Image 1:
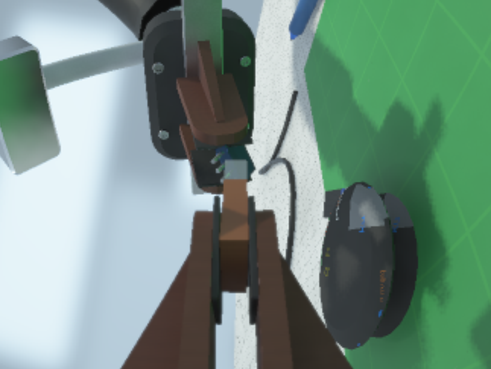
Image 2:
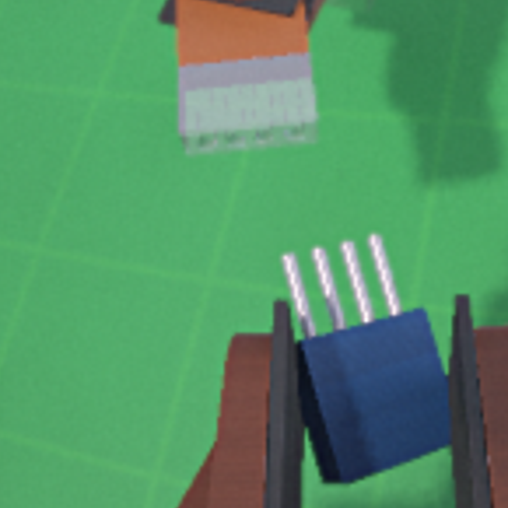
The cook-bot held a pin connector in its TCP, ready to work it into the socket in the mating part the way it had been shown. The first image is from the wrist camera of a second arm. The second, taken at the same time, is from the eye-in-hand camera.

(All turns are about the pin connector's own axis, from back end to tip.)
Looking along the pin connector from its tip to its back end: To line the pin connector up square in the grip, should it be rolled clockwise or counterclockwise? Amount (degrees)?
31.8° clockwise
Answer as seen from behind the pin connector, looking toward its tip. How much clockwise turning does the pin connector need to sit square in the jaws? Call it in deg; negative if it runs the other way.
-31.8
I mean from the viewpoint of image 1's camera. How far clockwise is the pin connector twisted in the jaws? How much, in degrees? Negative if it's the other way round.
-31.8
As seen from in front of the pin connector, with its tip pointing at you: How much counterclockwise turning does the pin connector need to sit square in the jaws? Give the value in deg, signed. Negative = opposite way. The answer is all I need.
-31.8
